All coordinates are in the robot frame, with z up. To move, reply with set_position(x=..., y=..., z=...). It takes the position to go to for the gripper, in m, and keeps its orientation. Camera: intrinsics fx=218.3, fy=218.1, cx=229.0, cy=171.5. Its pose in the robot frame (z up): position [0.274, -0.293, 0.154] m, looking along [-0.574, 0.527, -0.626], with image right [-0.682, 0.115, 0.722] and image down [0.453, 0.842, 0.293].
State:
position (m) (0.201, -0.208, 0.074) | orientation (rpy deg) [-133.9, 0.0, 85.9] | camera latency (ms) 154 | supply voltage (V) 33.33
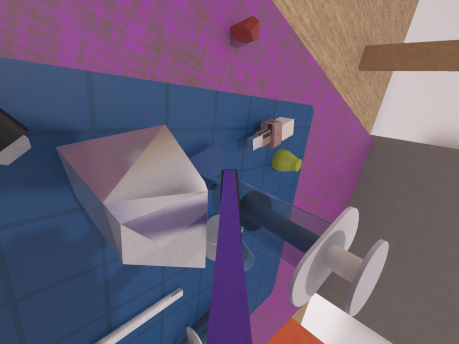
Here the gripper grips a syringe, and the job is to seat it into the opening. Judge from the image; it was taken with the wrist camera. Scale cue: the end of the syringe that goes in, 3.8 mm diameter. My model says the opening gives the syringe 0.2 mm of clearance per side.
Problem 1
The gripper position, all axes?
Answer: (0.201, -0.208, 0.074)
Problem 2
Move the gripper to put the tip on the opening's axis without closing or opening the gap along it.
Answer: set_position(x=0.200, y=-0.208, z=0.074)
